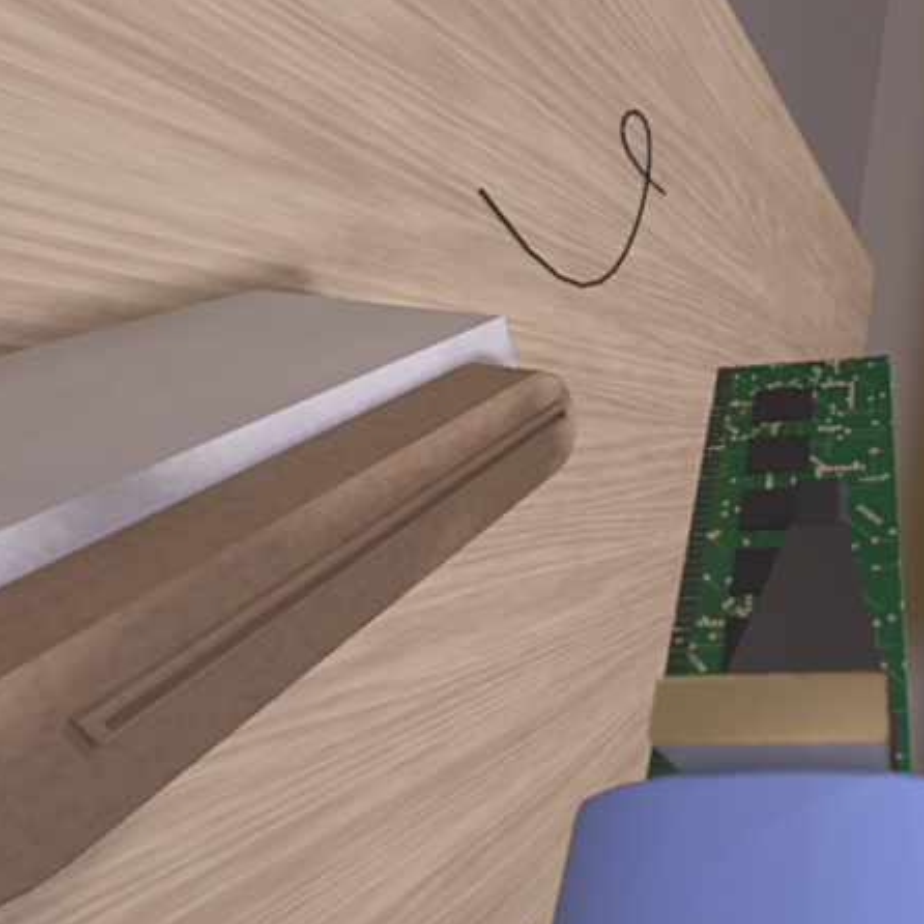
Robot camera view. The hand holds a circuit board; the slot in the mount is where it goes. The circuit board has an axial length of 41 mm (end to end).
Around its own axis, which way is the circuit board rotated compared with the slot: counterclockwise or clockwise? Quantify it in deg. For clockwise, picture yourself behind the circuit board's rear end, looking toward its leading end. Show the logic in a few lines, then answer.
Across its leading end, its midline runs from [649, 765] to [716, 376]
Matched to the slot, that would run from [614, 709] to [731, 433]
So it's rolled about 22° counterclockwise
Answer: counterclockwise, 22 deg
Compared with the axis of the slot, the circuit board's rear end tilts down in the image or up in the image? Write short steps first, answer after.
Leading end at [689, 531]
30 mm back along its center line: [842, 525]
If it were straight, that would be at [838, 557]
The difference has a component of 33.8 px up in the image
At about 5.3 px/mm, that's 33.8 / 5.3 = 6.4 mm
Its rear end leans asin(6.4 / 30) = 12° that way, so its leading end points down in the image
Answer: up
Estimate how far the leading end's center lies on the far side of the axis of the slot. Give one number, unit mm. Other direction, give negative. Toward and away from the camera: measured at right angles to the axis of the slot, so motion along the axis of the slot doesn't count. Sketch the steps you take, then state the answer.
Leading end at [689, 531], slot at [410, 518]
Gap along the axis ≈ 42.8 mm
Pushed straight in, it lands at [503, 498]
Its miss has a component of 84.7 px away from the camera
Scale that way ≈ 3.85 px/mm
Offset = 84.7 / 3.85 = 22.0 mm
Answer: 22.0
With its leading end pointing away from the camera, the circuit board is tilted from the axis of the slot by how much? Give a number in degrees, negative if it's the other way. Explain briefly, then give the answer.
If it were straight, the circuit board would be seen about 67° from end-on
It's seen about 72° from end-on
Its rear end leans 72 - 67 = 5° away from the camera, so its leading end points toward the camera
Answer: -5
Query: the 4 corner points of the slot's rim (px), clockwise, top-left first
[121, 708], [558, 411], [560, 419], [130, 719]
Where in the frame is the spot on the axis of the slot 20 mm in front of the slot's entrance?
[507, 536]
